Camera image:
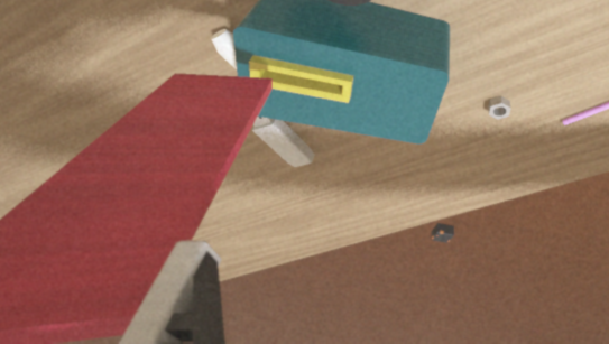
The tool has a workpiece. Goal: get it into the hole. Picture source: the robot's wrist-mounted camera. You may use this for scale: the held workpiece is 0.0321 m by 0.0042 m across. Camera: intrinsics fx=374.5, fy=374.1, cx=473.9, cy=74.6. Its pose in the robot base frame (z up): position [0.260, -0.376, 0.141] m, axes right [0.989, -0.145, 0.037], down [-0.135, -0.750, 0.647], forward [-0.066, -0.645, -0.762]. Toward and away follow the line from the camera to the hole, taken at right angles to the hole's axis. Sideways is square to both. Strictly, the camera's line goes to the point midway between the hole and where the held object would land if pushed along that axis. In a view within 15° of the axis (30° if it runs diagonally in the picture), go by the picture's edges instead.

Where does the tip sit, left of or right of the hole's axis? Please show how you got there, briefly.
Tip at (225, 80), hole at (301, 83)
Gap along the axis ≈ 12.7 mm
Pushed straight in, it lands at (240, 60)
Its miss has a component of 64.5 px left
Scale that way ≈ 2.64 px/mm
Offset = 64.5 / 2.64 = 24.4 mm
Answer: Left
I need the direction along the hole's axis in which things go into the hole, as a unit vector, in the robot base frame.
[0.00, 0.00, -1.00]
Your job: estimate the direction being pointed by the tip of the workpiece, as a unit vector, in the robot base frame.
[-0.27, -0.25, -0.93]
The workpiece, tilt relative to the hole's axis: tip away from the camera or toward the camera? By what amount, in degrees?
Away, 21 degrees
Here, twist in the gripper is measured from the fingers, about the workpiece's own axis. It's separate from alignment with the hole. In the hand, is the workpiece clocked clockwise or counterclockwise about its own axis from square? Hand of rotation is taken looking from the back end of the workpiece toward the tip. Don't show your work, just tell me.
Clockwise
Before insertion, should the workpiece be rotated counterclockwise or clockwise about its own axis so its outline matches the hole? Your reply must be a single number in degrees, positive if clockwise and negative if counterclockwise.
+5
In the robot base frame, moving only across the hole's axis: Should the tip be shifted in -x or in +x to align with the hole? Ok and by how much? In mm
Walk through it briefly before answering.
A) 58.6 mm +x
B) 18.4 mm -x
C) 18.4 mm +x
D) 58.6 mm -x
Move right ≈ 24.4 mm, along [0.68, -0.73, 0.00]
Move away from the camera ≈ -2.5 mm, along [-0.73, -0.68, 0.00]
x: 24.4 × 0.68 + -2.5 × -0.73 = 18.4 mm
Answer: C
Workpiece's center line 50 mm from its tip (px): (163, 154)
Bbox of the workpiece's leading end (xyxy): [175, 72, 272, 87]
